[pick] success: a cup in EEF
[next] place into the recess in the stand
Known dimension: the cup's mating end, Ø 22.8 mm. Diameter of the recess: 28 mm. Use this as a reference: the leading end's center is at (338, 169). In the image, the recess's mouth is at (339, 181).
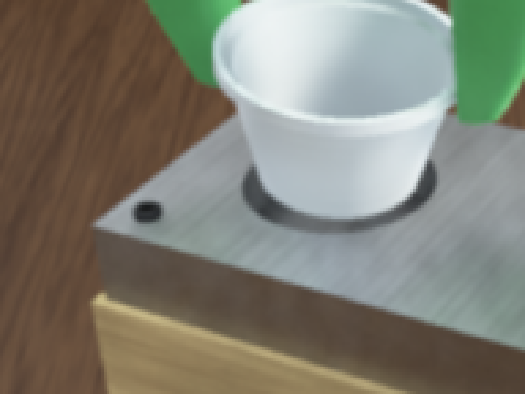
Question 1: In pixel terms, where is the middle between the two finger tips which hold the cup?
(349, 96)
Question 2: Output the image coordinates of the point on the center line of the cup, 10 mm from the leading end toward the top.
(340, 110)
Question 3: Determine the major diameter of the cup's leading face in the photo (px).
159
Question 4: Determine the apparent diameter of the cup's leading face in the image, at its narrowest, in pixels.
94
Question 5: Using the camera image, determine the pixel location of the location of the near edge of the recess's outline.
(343, 233)
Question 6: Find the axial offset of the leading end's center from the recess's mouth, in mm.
1.7
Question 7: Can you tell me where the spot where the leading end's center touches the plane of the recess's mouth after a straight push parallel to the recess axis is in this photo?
(339, 180)
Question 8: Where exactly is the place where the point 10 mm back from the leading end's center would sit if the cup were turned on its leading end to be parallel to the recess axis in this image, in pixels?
(334, 106)
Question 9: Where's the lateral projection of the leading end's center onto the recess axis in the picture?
(339, 170)
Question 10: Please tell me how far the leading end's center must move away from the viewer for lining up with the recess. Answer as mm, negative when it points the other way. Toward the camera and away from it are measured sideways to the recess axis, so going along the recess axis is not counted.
-0.3
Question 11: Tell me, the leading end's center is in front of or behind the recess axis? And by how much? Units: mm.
0.3 mm behind
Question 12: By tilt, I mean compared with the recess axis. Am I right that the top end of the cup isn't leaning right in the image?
No
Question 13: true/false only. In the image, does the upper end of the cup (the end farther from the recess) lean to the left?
false
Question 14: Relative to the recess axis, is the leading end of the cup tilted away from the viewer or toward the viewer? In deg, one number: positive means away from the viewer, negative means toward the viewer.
+6
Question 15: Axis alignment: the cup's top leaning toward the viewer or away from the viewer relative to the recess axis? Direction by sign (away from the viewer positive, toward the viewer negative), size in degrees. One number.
-6
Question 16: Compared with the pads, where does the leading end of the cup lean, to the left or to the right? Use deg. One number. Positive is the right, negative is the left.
-9
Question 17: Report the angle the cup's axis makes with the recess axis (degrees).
8
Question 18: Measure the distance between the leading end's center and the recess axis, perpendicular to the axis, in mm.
0.3
